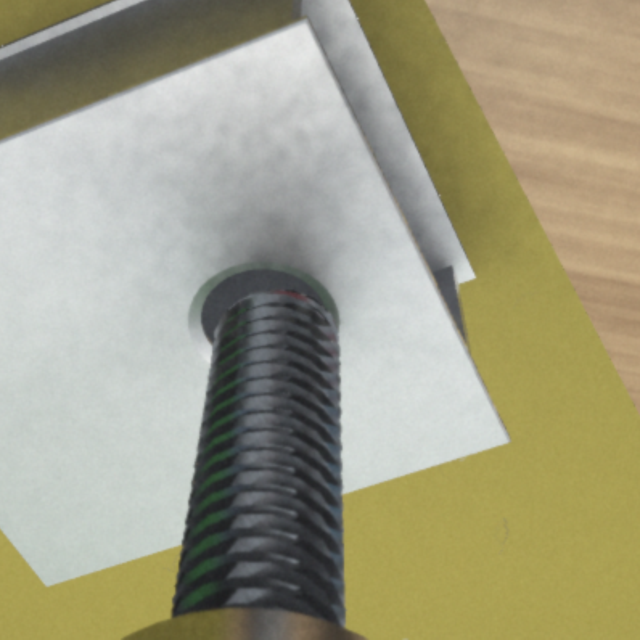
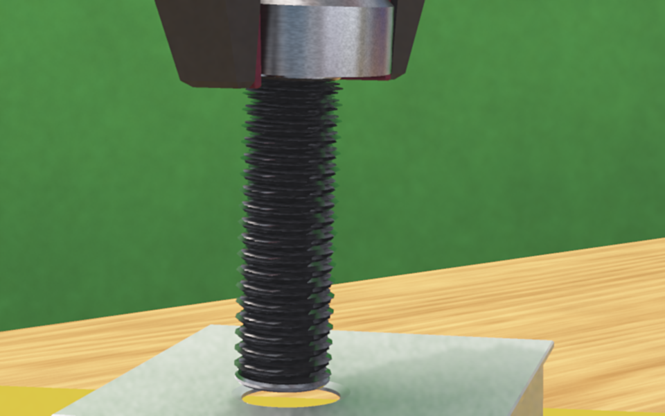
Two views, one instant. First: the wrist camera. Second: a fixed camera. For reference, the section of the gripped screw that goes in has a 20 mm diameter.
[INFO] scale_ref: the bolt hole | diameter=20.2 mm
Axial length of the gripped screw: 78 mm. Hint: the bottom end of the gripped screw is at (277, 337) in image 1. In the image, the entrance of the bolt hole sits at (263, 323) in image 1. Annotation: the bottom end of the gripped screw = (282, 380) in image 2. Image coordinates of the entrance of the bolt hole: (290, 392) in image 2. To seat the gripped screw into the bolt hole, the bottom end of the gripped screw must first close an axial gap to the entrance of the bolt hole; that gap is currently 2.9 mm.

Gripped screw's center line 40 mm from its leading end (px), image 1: (262, 554)
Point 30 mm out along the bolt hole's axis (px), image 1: (251, 478)
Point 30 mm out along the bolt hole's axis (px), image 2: (289, 245)
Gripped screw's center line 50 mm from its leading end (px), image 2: (291, 133)
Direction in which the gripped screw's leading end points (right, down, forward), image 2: [-0.04, 0.99, 0.16]
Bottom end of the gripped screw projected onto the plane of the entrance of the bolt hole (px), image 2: (282, 394)
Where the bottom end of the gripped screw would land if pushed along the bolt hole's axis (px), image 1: (278, 325)
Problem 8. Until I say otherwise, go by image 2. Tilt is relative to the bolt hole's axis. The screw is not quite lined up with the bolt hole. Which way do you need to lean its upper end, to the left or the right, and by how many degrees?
To the left, 2.7°
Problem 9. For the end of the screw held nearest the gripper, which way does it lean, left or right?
right
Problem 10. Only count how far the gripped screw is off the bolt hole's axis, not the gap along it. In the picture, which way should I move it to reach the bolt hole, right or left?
right
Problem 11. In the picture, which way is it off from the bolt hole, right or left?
left
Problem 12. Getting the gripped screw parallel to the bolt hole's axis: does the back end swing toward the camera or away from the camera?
Away
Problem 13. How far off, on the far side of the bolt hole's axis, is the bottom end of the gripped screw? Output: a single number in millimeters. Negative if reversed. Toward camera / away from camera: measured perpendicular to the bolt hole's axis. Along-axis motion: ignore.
-2
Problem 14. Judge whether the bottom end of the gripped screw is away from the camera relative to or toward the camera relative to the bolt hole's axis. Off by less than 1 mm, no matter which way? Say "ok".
Toward
